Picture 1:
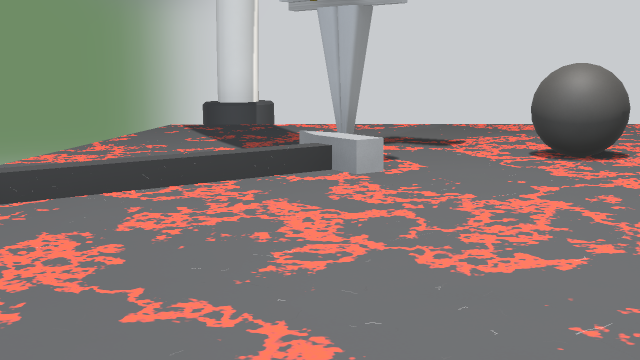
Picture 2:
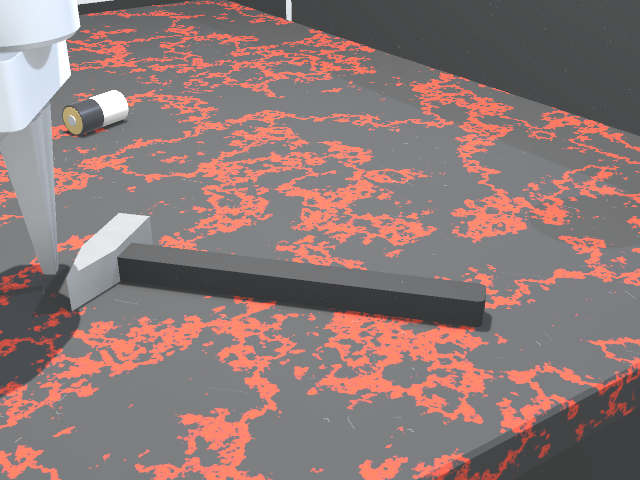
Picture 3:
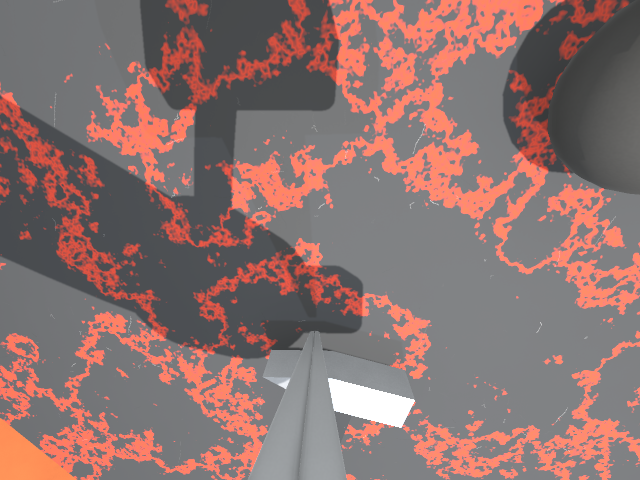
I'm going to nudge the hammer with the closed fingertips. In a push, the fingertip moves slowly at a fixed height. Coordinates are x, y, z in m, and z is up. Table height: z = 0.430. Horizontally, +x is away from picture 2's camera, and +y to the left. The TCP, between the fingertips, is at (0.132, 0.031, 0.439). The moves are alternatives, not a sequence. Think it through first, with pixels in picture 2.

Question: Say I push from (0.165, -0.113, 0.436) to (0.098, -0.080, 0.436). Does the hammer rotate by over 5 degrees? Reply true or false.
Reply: Center of mass: (136, 257)
Path: (310, 247) to (245, 308)
Looking along the push, its line passes 0.080 m left of the center of mass.
Pushing on the left turns it clockwise.
Answer: true

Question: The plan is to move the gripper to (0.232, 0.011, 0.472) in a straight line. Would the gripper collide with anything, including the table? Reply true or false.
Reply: Path of the gripper's tip: (50, 272) to (118, 150)
Height above the table: 0.009 m to 0.042 m
Nothing is in the way.
Answer: false
